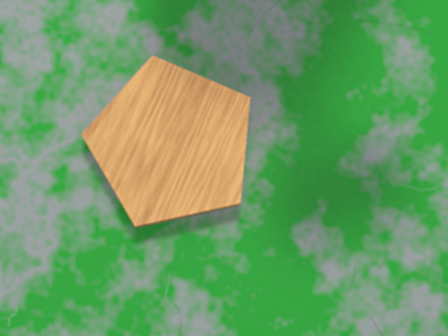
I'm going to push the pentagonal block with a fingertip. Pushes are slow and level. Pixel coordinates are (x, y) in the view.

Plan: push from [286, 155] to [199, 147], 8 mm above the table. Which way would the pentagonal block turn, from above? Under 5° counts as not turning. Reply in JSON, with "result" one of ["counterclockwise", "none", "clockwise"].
{"result": "none"}
